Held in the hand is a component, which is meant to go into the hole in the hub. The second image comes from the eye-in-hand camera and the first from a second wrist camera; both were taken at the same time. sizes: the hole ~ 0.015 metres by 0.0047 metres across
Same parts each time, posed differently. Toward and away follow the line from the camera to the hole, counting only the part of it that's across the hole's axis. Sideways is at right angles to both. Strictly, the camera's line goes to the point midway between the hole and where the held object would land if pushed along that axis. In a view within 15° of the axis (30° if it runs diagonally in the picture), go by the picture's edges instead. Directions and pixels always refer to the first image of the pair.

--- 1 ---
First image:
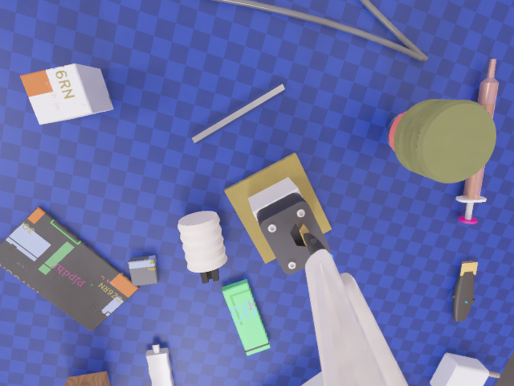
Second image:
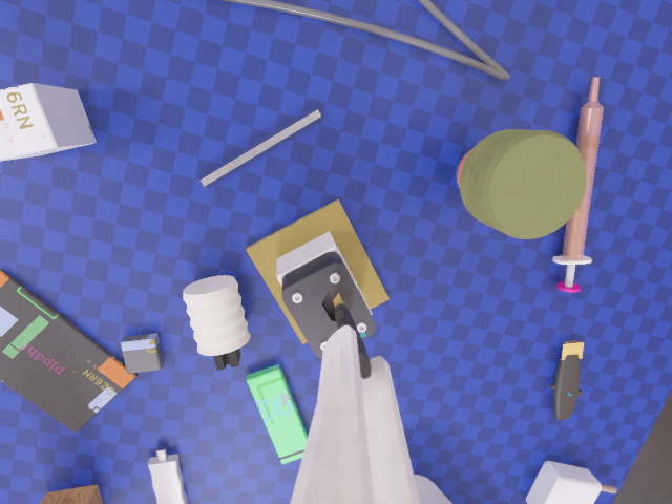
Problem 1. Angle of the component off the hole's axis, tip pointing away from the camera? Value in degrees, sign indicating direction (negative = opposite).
+3
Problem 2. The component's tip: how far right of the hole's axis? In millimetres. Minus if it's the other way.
+3.7
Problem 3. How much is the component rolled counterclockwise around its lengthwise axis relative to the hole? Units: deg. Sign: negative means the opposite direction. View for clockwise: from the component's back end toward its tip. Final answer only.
-4

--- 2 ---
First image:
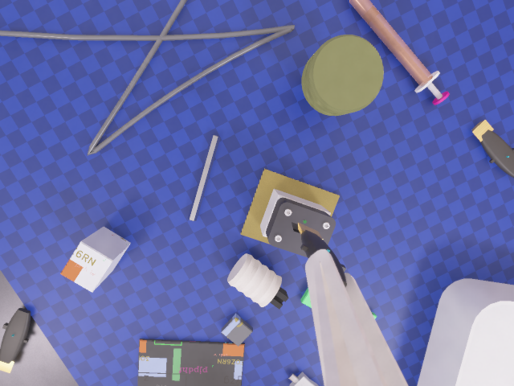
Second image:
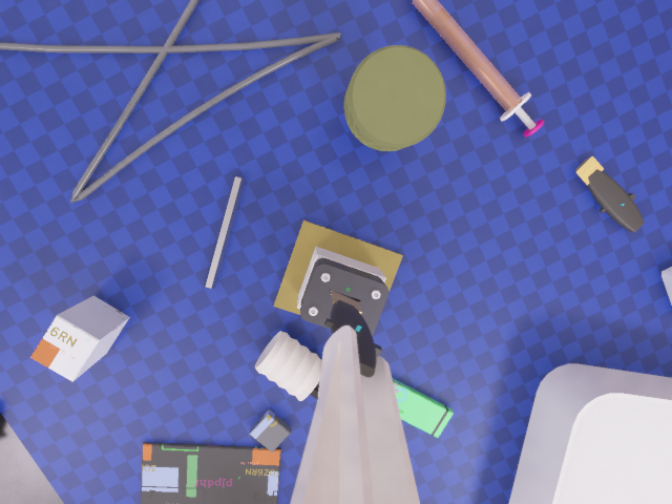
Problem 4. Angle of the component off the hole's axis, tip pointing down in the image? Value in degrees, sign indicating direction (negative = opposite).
-9
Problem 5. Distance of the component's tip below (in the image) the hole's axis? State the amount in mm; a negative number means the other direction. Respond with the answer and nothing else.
-6.8
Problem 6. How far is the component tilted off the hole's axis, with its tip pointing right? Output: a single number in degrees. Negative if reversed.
-2
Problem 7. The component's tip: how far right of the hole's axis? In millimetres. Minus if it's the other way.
-2.4
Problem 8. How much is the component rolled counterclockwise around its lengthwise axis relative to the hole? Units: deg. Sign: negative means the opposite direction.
-6
